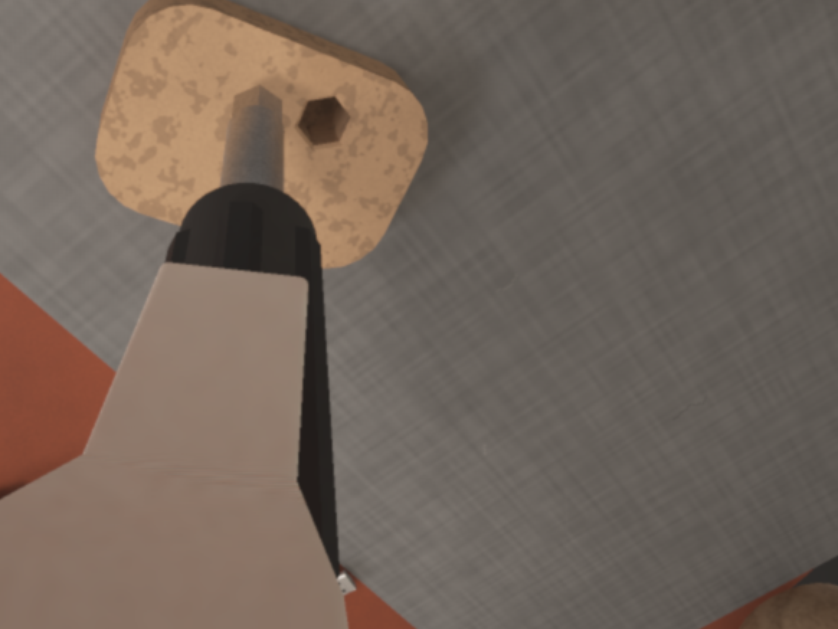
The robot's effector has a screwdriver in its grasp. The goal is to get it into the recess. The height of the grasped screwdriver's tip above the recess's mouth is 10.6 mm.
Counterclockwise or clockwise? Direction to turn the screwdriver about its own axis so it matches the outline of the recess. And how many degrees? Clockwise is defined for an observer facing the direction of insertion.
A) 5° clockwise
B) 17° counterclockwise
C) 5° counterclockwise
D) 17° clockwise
D
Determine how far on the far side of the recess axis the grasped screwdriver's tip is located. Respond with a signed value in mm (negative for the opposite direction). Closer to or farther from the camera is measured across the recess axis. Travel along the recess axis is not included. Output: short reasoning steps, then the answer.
Tip at (257, 109), recess at (324, 122)
Gap along the axis ≈ 10.6 mm
Pushed straight in, it lands at (252, 90)
Its miss has a component of 55.9 px toward the camera
Scale that way ≈ 5.15 px/mm
Offset = 55.9 / 5.15 = 10.9 mm
So: -10.9
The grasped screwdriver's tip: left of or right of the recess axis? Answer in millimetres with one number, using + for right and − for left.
-10.7
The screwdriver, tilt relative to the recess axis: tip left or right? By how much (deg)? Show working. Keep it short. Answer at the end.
Tip at (257, 109)
50 mm back along its center line: (247, 257)
If it were straight, that would be at (292, 239)
The difference has a component of 49.6 px left
At about 7.65 px/mm, that's 49.6 / 7.65 = 6.5 mm
Its back end leans asin(6.5 / 50) = 7° that way, so its tip points right
So: 7° right
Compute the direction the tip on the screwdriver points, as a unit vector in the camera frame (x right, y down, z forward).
[-0.01, -0.60, 0.80]
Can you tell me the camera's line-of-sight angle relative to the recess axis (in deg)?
22
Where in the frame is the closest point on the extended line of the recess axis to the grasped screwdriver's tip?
(333, 142)
